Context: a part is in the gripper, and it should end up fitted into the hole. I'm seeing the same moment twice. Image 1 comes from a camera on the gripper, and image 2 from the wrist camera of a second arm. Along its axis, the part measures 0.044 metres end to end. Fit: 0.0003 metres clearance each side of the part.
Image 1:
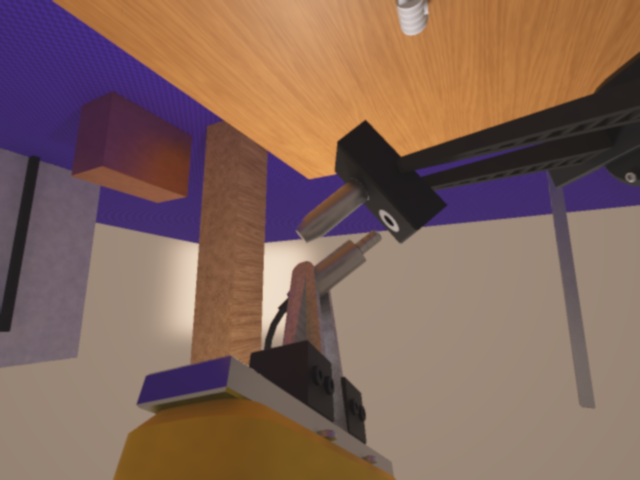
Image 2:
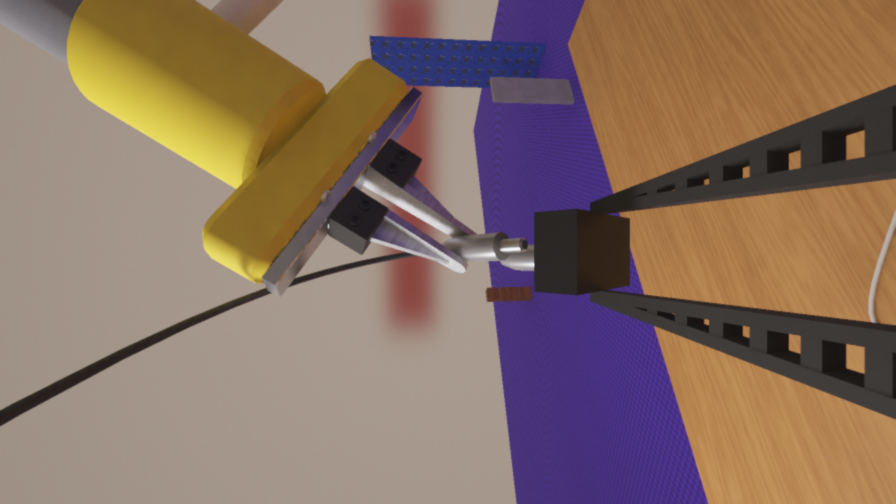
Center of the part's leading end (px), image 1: [378, 234]
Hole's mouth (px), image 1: [388, 220]
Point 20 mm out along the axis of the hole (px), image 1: [353, 250]
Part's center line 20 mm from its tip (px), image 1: [340, 264]
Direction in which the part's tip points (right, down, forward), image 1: [0.79, -0.61, 0.08]
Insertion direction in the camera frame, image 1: [0.77, -0.63, 0.13]
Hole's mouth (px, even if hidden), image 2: [548, 258]
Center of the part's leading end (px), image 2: [525, 244]
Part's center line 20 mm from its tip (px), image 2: [485, 247]
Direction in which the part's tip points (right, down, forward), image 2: [0.69, -0.04, -0.73]
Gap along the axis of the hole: 8.9 mm
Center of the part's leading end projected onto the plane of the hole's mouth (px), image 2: [546, 244]
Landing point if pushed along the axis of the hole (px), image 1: [394, 220]

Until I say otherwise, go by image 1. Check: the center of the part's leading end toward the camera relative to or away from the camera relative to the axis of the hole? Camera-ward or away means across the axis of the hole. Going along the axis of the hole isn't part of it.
Toward

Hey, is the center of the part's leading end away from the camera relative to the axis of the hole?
No

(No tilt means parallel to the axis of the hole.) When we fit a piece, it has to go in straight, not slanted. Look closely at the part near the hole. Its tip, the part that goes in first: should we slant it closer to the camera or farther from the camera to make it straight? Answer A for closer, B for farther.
B

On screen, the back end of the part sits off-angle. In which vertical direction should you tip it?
Down

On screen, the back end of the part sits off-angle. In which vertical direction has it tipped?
Up
